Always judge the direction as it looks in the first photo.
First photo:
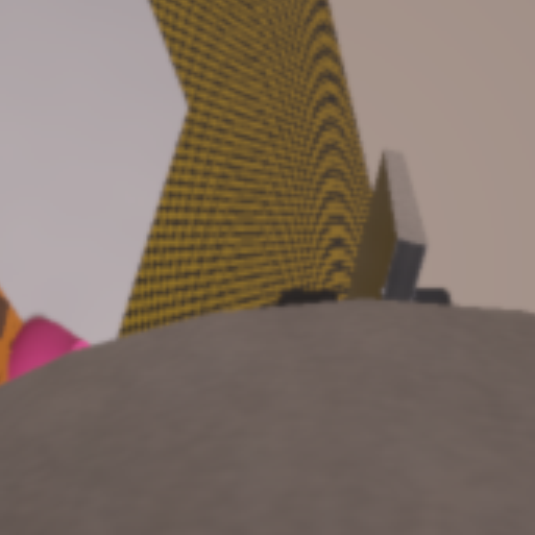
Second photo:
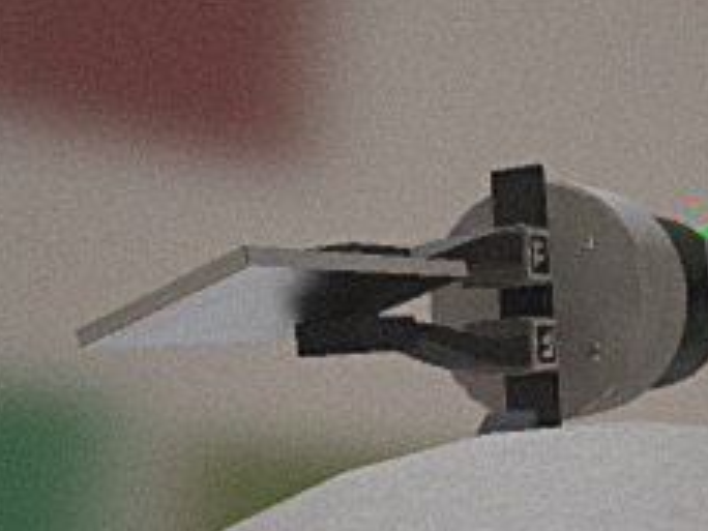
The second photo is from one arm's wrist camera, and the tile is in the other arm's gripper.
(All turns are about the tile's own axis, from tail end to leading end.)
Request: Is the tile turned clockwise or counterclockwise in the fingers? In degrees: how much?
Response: 14 degrees clockwise
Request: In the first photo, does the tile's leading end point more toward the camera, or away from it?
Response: away
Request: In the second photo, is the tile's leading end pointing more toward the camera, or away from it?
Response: toward
